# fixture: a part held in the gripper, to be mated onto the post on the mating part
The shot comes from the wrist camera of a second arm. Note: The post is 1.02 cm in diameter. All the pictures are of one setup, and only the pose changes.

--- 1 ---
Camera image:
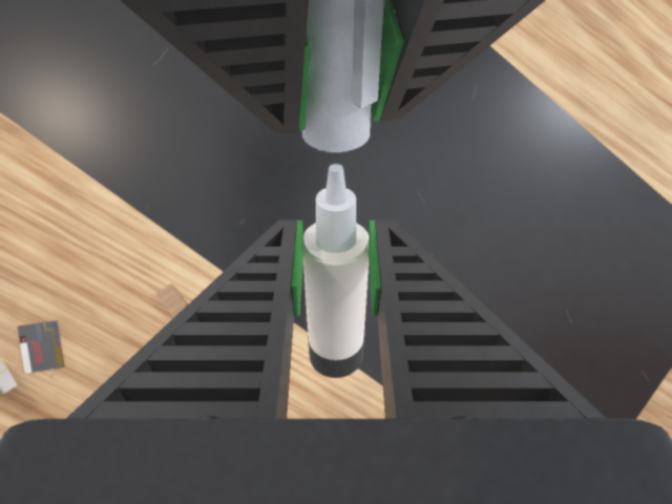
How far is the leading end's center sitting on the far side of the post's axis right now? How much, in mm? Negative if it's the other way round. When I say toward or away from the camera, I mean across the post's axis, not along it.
0.0

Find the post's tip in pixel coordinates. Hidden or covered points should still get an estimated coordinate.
(336, 168)

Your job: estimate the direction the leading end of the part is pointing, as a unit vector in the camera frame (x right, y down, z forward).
[0.00, 0.71, 0.70]

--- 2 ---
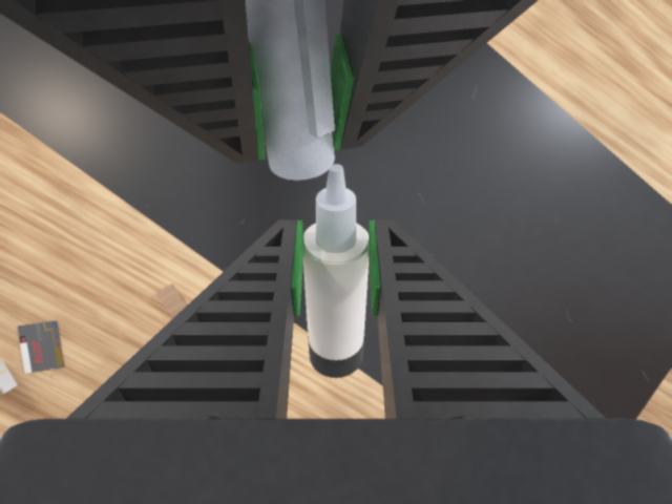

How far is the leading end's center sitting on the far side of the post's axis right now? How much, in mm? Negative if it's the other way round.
-1.3

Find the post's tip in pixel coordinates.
(336, 168)

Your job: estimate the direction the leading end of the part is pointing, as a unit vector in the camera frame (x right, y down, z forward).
[0.06, 0.70, 0.71]

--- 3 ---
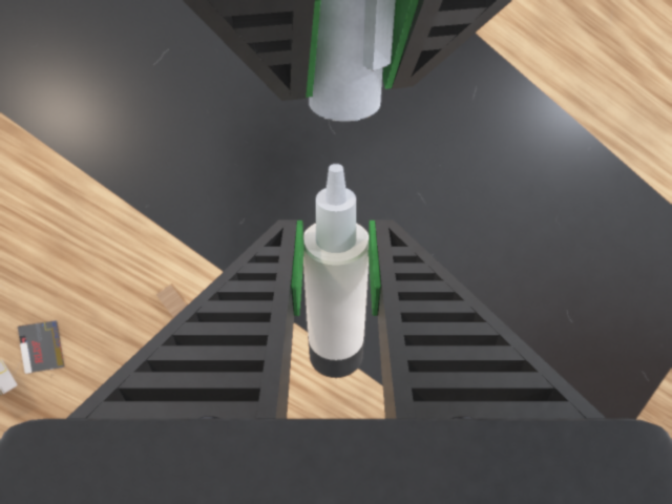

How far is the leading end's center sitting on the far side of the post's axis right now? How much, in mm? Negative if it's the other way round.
-0.7

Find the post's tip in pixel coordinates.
(336, 168)

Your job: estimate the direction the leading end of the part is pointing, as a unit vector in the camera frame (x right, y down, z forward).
[0.00, 0.71, 0.70]

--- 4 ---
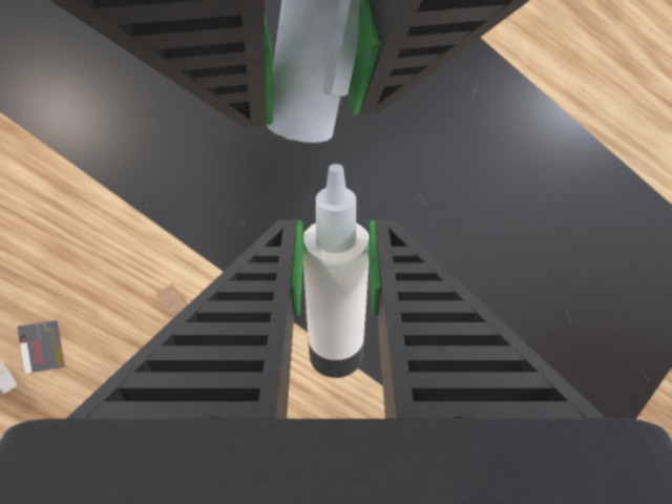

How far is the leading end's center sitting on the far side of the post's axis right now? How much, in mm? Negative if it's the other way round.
0.7

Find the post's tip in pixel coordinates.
(336, 168)

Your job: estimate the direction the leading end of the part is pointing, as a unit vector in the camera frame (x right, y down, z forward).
[-0.21, 0.82, 0.53]

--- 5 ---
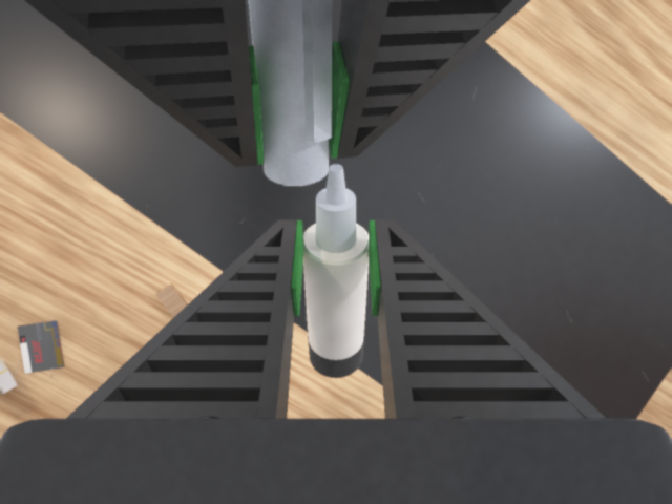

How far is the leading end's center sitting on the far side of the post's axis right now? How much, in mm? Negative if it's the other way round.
-1.5

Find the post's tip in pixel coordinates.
(336, 168)

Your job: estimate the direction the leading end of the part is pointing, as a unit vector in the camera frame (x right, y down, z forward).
[-0.01, 0.78, 0.63]

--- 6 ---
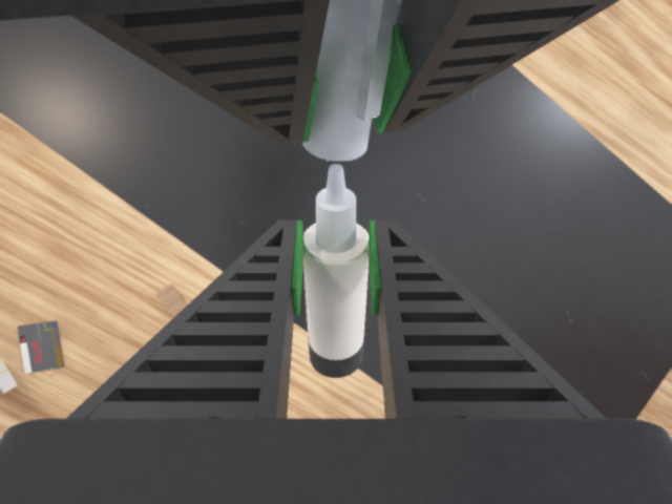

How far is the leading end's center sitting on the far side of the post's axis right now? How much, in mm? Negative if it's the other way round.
1.5

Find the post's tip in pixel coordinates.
(336, 168)

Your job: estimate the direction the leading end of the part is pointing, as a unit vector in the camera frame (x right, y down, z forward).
[-0.11, 0.73, 0.68]

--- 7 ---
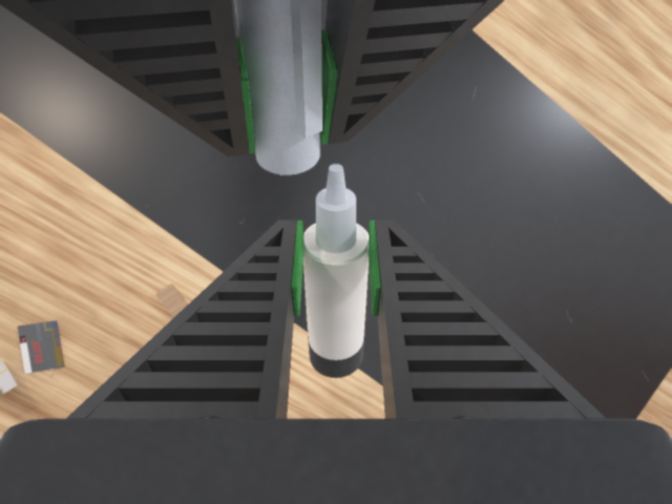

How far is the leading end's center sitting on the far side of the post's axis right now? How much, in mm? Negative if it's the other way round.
2.4

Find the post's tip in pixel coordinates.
(336, 168)

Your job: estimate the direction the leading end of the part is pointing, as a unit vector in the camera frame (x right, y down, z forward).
[-0.01, 0.65, 0.76]

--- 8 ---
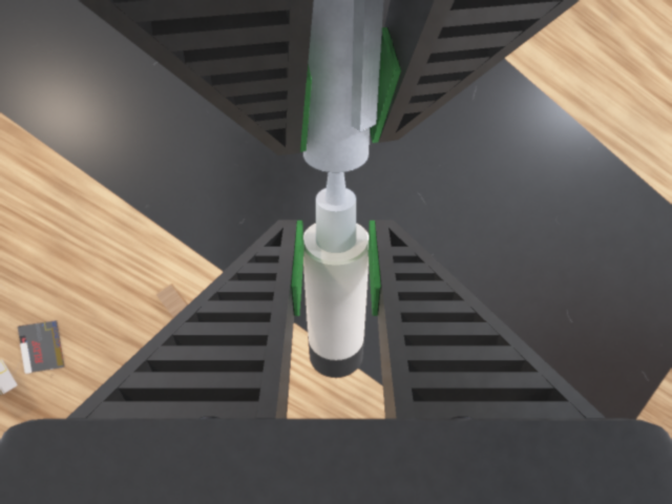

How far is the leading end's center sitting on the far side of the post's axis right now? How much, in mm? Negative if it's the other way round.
0.1

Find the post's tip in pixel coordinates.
(336, 168)

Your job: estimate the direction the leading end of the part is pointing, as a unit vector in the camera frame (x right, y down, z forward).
[0.00, 0.72, 0.70]
